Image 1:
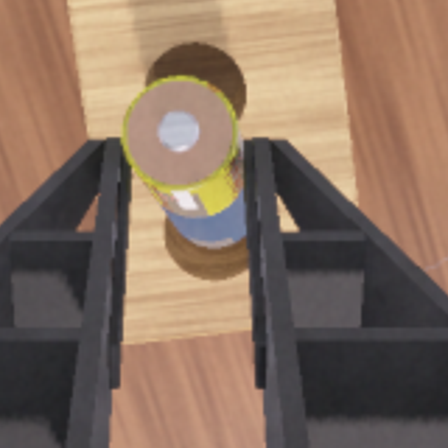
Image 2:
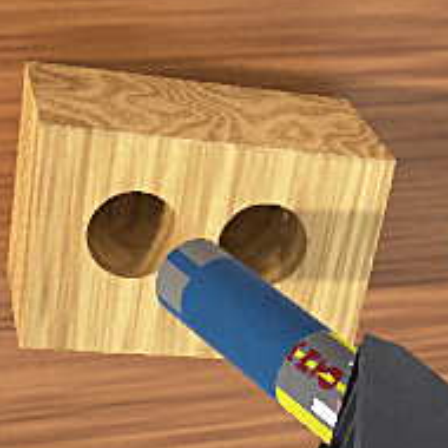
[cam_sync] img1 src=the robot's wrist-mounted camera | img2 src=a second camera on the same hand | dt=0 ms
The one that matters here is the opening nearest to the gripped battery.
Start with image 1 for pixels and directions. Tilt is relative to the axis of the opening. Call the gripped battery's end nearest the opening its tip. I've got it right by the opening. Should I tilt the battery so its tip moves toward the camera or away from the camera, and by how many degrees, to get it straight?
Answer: Tip toward the camera, 23°
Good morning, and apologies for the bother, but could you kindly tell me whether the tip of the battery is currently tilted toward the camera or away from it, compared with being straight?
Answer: Away
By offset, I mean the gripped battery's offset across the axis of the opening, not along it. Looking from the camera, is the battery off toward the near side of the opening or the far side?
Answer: Near side
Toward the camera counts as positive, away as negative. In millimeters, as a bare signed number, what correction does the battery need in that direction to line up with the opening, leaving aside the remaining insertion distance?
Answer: -6.0
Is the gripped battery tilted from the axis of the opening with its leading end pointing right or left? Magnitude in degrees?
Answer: Right, 5 deg
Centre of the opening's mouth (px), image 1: (214, 232)
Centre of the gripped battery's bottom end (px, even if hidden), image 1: (214, 203)
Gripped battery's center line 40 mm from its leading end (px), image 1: (183, 140)
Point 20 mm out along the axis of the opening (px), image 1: (210, 282)
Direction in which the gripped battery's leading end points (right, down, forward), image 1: [0.09, 0.16, 0.98]
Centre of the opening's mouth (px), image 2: (134, 235)
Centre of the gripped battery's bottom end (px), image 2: (189, 274)
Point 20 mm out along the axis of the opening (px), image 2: (157, 305)
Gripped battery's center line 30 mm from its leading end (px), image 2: (332, 388)
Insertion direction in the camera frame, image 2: [-0.27, -0.53, 0.81]
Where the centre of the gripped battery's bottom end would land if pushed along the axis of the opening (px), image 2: (177, 246)
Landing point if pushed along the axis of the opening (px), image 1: (215, 184)
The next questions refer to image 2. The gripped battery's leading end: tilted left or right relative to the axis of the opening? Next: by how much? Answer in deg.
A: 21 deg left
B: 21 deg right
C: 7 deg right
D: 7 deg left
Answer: A
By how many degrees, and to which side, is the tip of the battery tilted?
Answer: 21° to the left
